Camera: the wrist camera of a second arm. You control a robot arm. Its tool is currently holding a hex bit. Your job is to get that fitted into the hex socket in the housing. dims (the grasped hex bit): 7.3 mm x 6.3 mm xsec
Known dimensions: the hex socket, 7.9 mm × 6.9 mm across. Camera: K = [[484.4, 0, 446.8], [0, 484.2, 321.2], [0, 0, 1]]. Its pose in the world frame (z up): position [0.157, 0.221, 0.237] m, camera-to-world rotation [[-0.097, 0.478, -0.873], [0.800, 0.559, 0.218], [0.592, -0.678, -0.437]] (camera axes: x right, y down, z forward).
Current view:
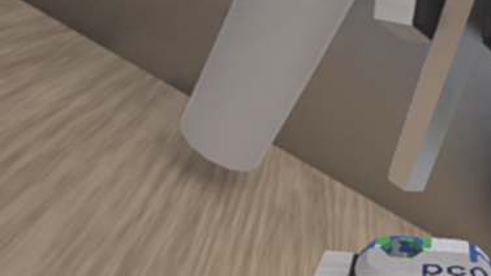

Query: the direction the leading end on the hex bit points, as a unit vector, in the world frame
[-0.26, 0.22, -0.94]
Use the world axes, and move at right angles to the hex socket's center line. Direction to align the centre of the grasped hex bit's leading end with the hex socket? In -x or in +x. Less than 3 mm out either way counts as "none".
+x
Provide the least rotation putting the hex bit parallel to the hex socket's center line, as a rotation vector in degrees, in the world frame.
[18, -7, -6]
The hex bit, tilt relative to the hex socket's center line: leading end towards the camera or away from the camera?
Away
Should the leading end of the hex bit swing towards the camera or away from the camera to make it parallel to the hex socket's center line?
Towards
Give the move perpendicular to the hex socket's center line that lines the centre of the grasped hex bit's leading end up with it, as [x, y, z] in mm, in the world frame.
[4.8, 0.7, -0.1]
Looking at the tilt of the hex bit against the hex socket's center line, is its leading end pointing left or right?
Left
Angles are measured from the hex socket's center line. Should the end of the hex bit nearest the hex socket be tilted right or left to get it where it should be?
right
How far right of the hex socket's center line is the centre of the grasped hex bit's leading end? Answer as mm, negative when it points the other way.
0
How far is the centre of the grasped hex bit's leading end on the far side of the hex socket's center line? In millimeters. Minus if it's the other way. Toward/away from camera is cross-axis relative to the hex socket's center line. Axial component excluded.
+5
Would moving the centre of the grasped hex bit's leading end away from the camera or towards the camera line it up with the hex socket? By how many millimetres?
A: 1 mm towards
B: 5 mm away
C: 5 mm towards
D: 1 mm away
C
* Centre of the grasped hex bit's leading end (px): [405, 181]
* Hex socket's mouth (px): [402, 248]
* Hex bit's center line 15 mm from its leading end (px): [435, 98]
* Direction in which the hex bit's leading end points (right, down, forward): [-0.36, 0.64, 0.68]
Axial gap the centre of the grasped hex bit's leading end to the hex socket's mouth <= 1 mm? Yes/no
No
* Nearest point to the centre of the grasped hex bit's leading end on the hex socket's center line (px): [404, 191]
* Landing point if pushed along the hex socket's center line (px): [403, 236]
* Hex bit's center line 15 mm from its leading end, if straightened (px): [409, 86]
